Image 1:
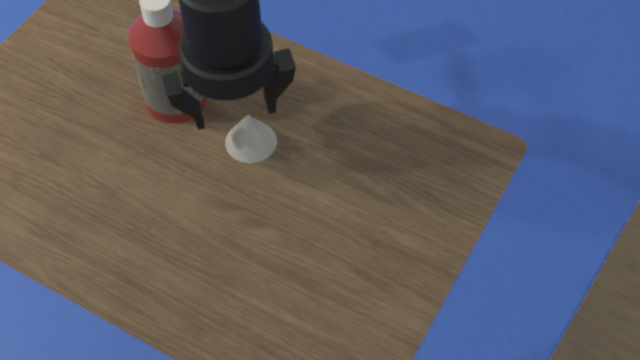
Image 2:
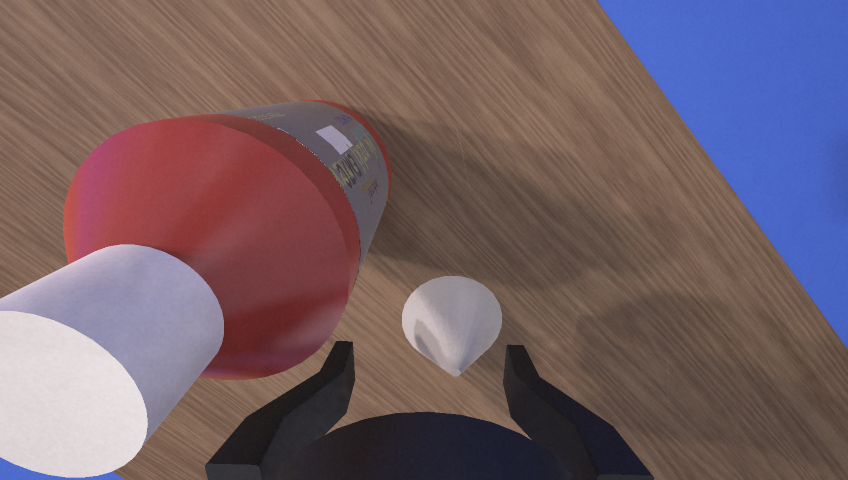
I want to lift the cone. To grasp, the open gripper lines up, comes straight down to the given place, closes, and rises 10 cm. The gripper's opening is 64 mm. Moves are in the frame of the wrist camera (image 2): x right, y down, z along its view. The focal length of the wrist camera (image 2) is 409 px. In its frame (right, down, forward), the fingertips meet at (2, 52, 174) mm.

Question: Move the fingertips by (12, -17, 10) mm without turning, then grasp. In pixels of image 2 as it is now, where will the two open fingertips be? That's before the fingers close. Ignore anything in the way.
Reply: (385, 317) and (527, 320)

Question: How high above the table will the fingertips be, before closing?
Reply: 27 mm

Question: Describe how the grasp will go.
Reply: It slips out as the fingers close.

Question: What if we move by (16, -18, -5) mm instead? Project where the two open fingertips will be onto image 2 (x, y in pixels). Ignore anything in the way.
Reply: (391, 322) and (547, 325)

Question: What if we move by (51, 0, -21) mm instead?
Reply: (481, 378) and (653, 382)
